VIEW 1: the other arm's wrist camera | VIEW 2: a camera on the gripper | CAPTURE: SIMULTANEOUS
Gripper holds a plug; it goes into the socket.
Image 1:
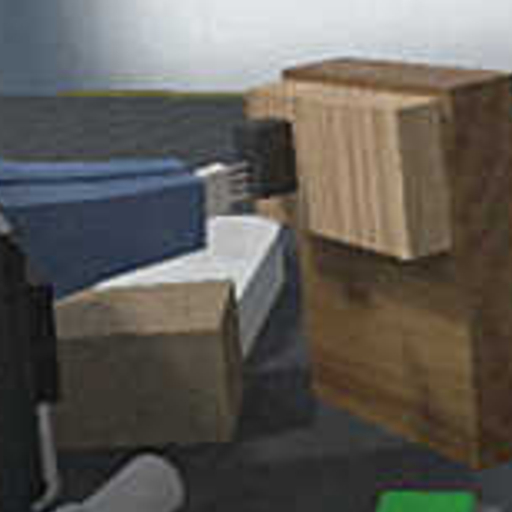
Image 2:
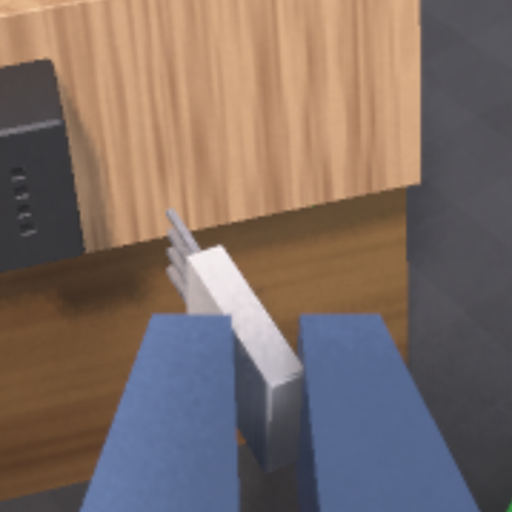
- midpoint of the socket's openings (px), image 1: x=247, y=161
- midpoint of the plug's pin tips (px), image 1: x=246, y=179
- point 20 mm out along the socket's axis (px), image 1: x=180, y=177
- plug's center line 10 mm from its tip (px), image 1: x=217, y=190
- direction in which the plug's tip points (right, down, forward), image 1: [0.73, -0.23, 0.64]
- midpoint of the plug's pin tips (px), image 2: x=170, y=240
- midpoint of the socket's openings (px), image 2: x=23, y=201
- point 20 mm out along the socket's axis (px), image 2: x=44, y=346
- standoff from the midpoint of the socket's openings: 9.3 mm
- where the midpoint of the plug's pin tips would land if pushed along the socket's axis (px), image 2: x=153, y=181
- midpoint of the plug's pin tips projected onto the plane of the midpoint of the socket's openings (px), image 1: x=277, y=171

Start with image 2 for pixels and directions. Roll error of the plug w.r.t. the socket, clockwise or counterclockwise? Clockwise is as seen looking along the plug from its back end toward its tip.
clockwise

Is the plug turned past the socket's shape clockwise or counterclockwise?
clockwise

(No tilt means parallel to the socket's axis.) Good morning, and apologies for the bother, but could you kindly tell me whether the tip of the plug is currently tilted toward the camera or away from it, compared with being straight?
Toward

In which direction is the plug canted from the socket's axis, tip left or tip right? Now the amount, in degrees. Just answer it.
left, 13 degrees

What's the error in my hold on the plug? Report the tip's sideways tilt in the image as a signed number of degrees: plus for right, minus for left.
-13°
